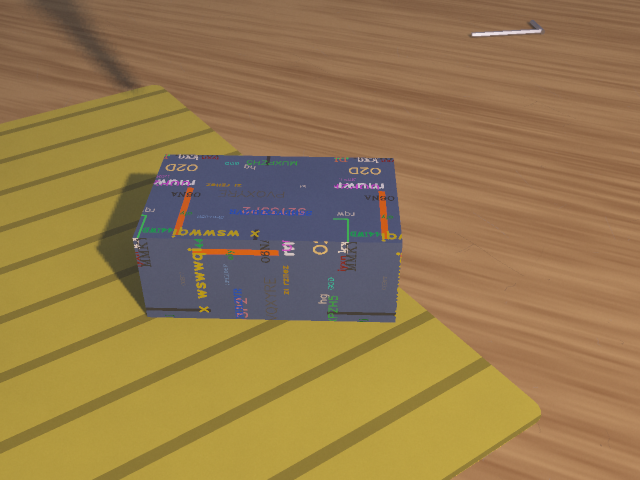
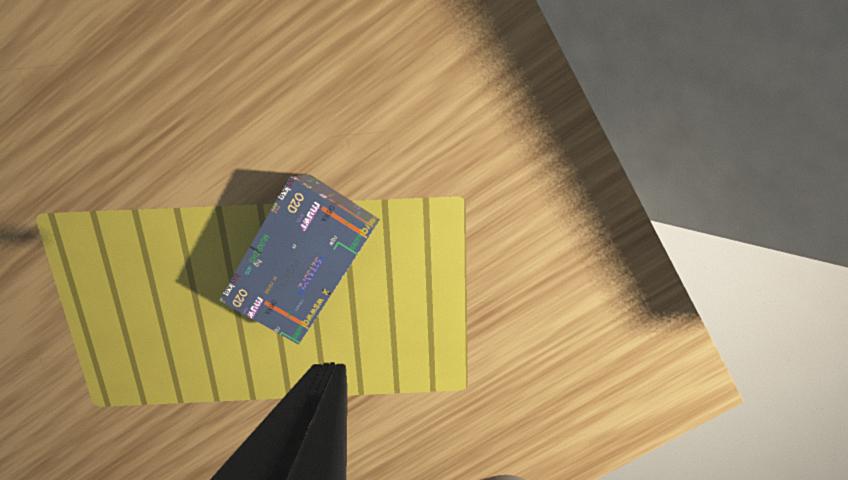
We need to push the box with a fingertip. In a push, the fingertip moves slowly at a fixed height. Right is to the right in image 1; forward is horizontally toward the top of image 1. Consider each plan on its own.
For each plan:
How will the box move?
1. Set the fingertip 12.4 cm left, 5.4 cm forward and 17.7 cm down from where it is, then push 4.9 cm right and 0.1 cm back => It slides along with almost no turn.
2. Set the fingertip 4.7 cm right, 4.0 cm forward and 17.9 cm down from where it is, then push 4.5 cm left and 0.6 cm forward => It slides along with almost no turn.
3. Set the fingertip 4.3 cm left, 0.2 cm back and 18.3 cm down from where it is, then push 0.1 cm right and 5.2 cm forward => It slides along with almost no turn.
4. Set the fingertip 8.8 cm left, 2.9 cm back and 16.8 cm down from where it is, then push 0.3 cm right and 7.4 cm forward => It slides, and turns clockwise by about 20° (seen from above).
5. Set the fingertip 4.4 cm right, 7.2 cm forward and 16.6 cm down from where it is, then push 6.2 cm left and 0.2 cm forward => It slides, and turns counterclockwise by about 15° (seen from above).
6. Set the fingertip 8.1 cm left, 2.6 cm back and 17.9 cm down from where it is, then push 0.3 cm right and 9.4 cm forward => It slides, and turns clockwise by about 40° (seen from above).
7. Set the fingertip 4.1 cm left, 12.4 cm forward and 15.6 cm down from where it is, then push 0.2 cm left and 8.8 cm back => It slides along with almost no turn.
